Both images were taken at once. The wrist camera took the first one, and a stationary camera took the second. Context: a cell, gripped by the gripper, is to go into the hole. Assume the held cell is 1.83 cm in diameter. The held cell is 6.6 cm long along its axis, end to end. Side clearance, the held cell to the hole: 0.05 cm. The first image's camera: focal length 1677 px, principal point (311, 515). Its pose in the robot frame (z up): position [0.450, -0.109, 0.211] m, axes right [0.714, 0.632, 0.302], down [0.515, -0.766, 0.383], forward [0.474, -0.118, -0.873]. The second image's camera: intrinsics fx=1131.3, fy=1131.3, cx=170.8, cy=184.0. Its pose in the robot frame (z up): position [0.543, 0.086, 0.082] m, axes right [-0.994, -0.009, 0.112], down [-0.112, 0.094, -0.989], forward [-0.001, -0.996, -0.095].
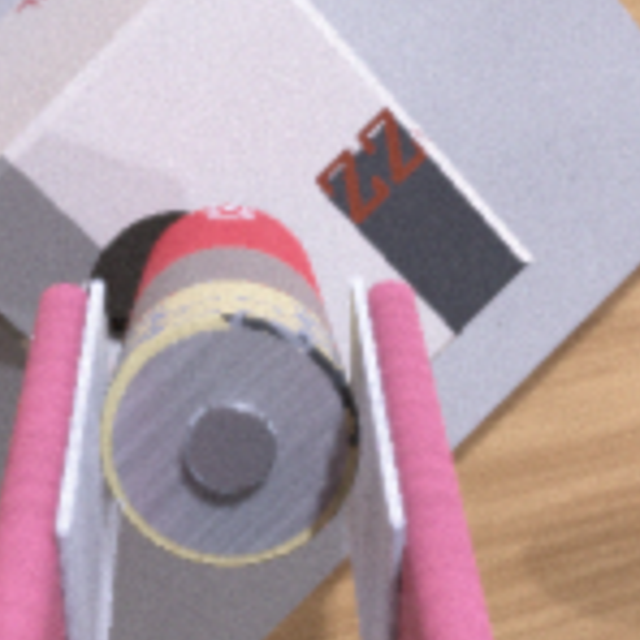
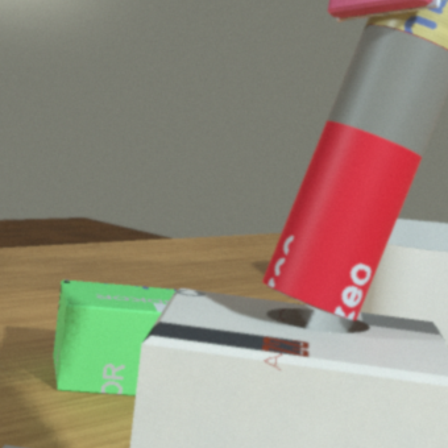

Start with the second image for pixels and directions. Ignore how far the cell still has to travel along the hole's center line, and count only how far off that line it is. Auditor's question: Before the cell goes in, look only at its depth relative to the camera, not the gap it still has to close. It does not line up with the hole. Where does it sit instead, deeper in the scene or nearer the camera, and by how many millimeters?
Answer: Nearer the camera, 4.9 mm
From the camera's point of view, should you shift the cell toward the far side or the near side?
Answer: The far side
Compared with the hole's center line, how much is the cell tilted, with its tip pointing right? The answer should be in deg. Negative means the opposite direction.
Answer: -15
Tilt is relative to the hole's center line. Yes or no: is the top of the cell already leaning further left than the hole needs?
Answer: no
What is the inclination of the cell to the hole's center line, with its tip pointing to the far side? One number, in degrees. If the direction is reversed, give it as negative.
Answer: -7
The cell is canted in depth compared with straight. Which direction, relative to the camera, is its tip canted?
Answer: Toward the camera
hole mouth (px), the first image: (174, 298)
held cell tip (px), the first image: (229, 290)
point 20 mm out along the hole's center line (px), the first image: (221, 353)
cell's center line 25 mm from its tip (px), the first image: (229, 335)
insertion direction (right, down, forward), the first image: [-0.30, -0.38, 0.87]
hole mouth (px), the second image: (317, 320)
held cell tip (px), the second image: (308, 302)
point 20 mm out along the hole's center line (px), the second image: (331, 213)
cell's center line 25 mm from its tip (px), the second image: (359, 174)
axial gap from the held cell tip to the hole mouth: 4.0 mm
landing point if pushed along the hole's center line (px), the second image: (305, 323)
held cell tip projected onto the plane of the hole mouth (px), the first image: (219, 280)
